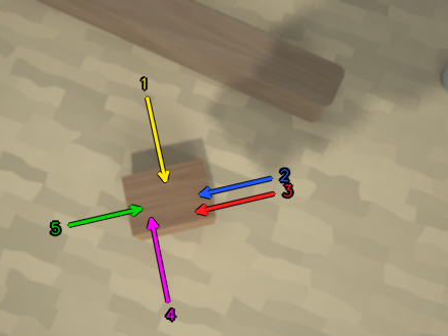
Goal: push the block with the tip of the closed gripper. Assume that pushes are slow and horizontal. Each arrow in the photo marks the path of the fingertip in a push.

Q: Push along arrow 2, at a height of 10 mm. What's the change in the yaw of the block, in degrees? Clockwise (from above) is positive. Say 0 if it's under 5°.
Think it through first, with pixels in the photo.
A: The push goes from (270, 178) to (201, 194).
In the photo, it goes mostly left.
The center of mass is at (170, 201).
The push's line passes through the center of mass.
Pushing left, through the center of mass, slides it with almost no turn.
Answer: 0
